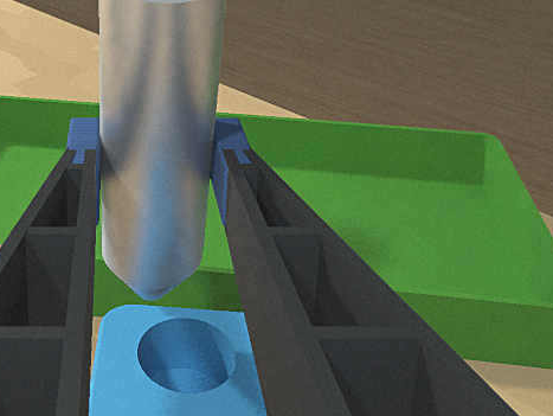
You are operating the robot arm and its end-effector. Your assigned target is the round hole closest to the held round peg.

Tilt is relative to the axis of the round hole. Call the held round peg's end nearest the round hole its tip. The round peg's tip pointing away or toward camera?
away
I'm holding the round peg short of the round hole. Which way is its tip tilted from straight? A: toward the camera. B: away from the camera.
B
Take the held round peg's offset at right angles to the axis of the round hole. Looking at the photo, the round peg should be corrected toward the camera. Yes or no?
Yes
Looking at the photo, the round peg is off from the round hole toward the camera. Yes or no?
No
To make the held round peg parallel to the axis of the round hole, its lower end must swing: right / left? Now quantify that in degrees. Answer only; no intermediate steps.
Right, 1 deg
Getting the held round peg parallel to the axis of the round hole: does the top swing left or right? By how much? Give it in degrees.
Left, 1 deg
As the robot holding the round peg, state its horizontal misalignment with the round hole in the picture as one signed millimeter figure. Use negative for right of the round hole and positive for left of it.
+10.5 mm
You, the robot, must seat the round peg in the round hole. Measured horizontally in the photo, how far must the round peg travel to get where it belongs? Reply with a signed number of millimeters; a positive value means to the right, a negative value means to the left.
+10.5 mm
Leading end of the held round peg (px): (150, 288)
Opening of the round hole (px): (186, 353)
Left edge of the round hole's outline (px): (137, 350)
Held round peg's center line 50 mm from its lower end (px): (156, 146)
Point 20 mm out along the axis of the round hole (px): (189, 296)
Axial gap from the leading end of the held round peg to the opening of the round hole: 1.53 cm
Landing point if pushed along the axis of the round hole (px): (149, 330)
